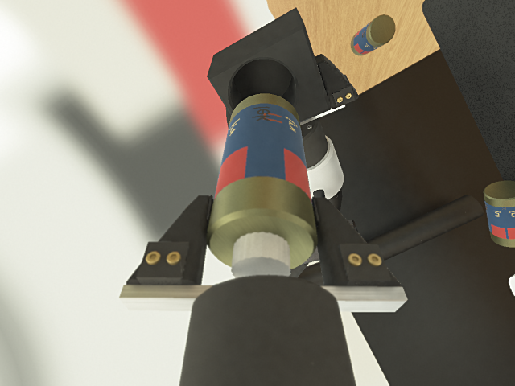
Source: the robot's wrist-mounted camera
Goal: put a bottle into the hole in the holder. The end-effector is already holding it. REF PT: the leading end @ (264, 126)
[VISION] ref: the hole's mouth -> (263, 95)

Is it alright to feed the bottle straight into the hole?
No. Tilt the bottle's rear end 2° right, pivoting on its leading end. Move the bottle 6.0 mm closer to the camera. Then guide it straight in.
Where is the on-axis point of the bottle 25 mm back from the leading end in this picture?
(264, 145)
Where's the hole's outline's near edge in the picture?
(261, 60)
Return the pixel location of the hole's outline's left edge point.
(230, 97)
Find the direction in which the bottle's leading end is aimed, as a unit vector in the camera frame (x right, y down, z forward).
[0.03, -0.72, 0.69]
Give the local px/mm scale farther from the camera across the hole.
1.2
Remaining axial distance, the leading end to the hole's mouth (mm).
37.8 mm
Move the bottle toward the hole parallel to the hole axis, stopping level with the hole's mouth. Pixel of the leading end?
(263, 102)
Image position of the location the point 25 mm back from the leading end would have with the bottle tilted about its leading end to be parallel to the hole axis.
(265, 145)
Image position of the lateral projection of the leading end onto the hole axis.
(264, 118)
